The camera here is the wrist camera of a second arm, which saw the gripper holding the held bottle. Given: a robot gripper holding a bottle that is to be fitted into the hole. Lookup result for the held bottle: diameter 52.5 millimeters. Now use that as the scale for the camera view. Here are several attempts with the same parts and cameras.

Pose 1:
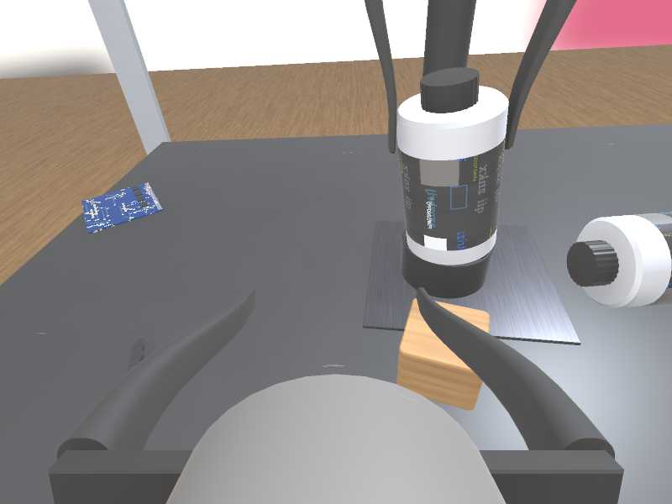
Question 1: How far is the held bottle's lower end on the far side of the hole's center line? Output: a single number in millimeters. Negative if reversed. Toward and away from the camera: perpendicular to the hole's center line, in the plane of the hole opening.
-6.8

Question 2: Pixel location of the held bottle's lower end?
[449, 238]

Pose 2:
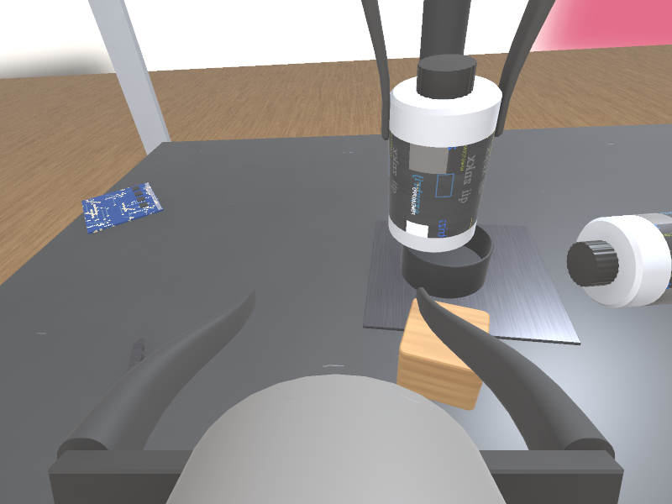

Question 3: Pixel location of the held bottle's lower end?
[430, 226]

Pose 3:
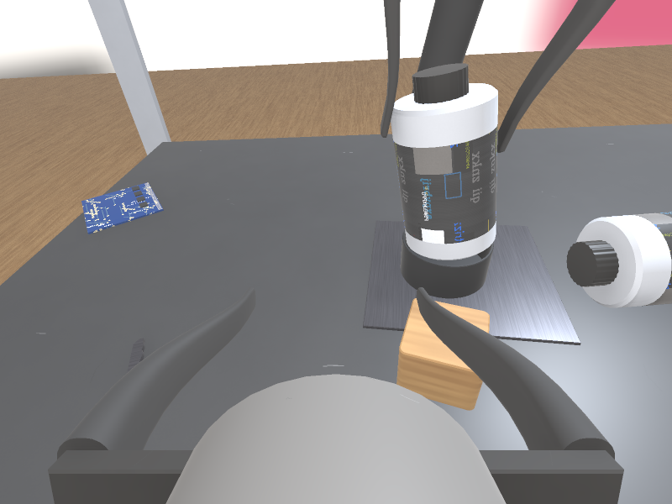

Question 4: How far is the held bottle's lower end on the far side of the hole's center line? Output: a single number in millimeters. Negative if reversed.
-7.2

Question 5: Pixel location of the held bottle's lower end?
[449, 237]

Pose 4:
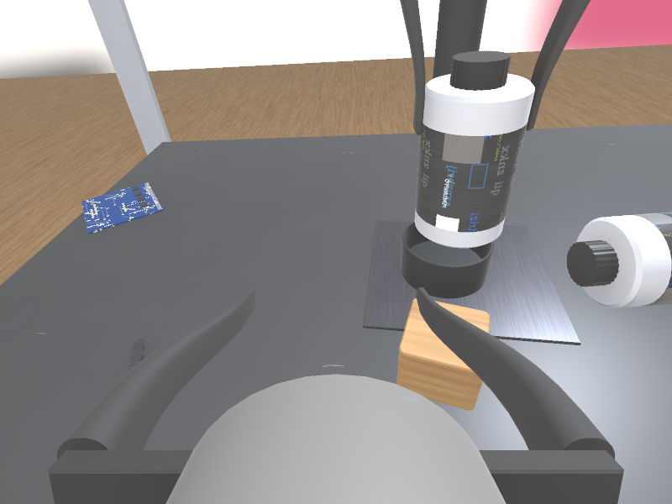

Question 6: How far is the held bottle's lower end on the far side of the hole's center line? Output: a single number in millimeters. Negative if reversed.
2.7

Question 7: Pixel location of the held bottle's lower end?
[456, 225]

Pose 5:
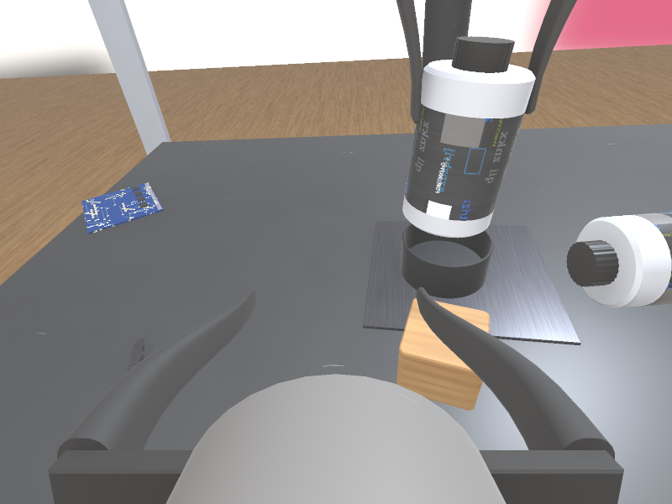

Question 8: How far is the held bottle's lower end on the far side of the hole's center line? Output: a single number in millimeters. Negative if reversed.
0.4

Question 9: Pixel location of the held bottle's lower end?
[444, 216]

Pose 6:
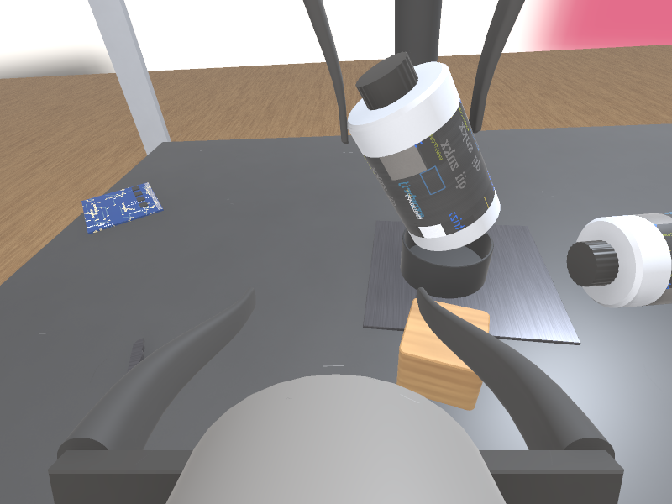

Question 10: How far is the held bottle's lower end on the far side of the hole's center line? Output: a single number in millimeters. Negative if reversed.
-9.4

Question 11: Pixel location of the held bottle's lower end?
[454, 220]

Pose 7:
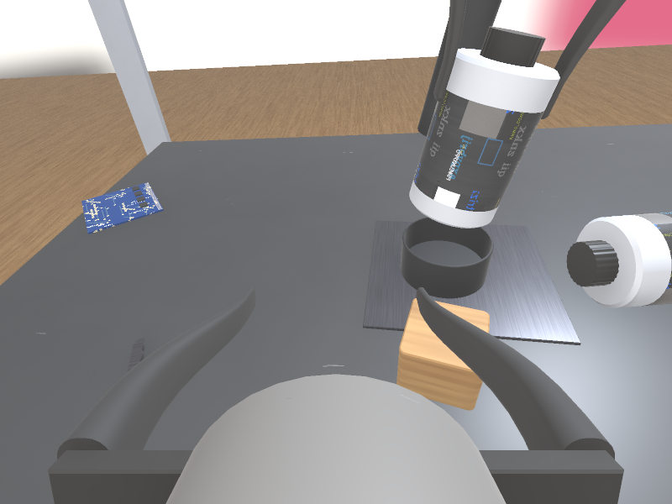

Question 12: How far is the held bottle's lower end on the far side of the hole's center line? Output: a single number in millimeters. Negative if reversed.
7.2

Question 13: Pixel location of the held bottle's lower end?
[449, 206]
